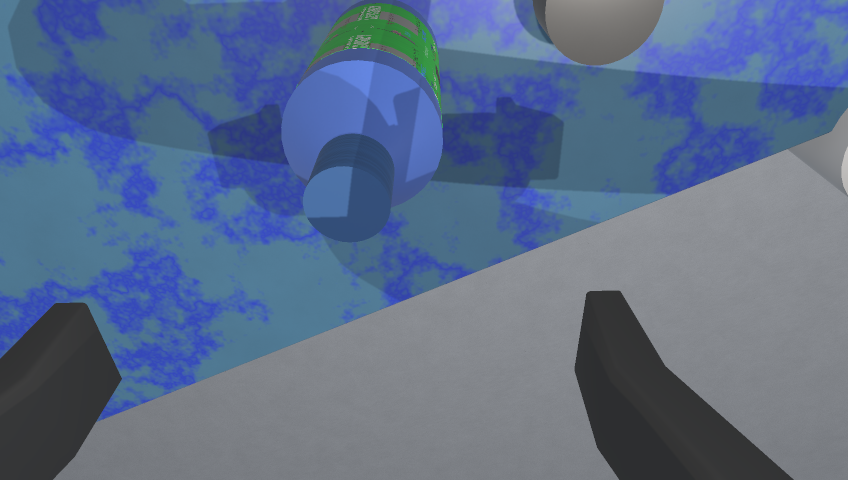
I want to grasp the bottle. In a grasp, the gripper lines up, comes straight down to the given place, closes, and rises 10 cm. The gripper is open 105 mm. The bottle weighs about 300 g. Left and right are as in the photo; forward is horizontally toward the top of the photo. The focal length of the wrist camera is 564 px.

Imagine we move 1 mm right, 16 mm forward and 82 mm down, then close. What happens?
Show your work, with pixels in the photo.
Open fingertips: (211, 132) and (533, 122)
Their height above the table: 151 mm
Way in: clear.
The fingers overlap it by 17 mm from their tips.
They meet a corner or a slope.
That's too steep for friction to hold.
Answer: It slips out as the fingers close.

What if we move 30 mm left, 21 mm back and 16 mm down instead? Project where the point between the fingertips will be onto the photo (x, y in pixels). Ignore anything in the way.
(240, 354)

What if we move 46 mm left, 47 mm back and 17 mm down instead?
(201, 415)
